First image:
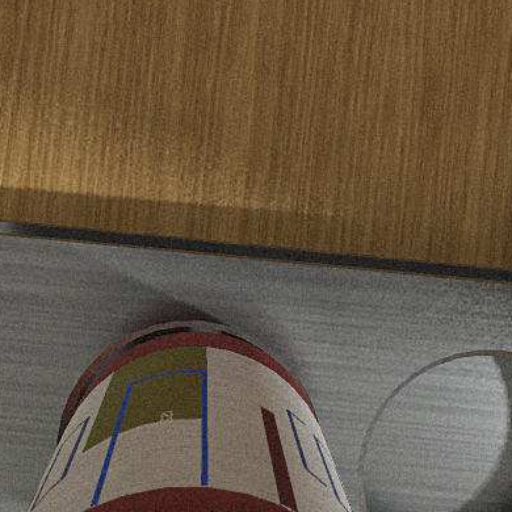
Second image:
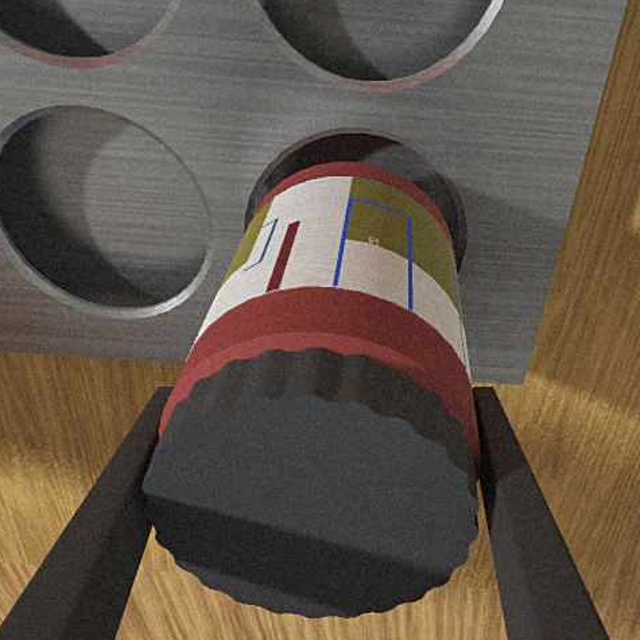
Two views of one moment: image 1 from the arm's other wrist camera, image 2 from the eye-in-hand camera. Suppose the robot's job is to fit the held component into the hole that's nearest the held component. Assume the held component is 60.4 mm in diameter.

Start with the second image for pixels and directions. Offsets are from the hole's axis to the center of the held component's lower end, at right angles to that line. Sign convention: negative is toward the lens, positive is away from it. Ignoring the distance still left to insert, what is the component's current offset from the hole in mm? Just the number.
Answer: 3
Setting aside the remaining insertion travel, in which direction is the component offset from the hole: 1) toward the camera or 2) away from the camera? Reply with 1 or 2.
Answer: 2
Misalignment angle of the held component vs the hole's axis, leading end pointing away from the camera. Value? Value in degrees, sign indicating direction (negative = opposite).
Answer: -1
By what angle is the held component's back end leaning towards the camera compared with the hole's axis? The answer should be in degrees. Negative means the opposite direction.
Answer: -1
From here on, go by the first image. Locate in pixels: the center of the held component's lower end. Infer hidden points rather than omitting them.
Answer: (194, 456)
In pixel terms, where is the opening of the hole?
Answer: (189, 453)
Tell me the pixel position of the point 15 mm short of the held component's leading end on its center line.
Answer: (192, 492)
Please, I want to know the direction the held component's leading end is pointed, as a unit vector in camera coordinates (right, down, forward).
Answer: [-0.03, 0.01, 1.00]
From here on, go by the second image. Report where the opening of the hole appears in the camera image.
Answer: (355, 241)
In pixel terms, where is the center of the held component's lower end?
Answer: (349, 261)
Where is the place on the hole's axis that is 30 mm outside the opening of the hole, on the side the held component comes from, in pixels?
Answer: (352, 290)
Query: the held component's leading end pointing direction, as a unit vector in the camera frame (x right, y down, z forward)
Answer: [0.04, -0.60, 0.80]
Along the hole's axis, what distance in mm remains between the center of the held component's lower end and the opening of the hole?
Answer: 7 mm
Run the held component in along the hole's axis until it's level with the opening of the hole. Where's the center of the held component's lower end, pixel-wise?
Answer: (350, 250)
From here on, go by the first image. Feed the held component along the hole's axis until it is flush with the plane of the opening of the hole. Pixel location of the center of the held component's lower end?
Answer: (195, 441)
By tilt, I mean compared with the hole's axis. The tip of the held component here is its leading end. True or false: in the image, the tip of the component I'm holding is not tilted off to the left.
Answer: False
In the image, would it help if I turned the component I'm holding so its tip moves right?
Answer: Yes
